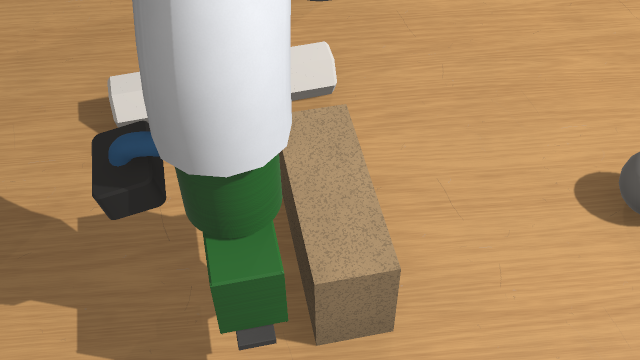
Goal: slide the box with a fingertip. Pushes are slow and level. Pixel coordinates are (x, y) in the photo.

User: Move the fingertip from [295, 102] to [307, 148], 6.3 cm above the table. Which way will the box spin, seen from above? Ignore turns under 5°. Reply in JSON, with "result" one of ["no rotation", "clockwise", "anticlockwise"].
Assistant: {"result": "no rotation"}
